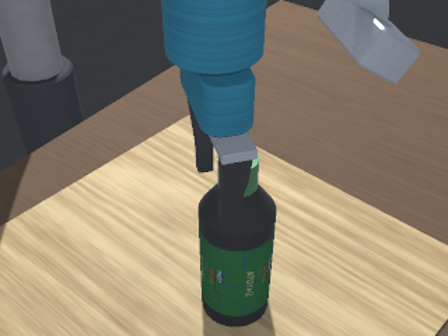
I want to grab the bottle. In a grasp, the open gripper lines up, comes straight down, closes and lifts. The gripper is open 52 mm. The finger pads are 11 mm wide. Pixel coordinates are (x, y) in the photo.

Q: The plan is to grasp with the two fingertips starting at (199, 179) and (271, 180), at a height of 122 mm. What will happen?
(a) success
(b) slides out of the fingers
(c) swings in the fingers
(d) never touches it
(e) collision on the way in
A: b
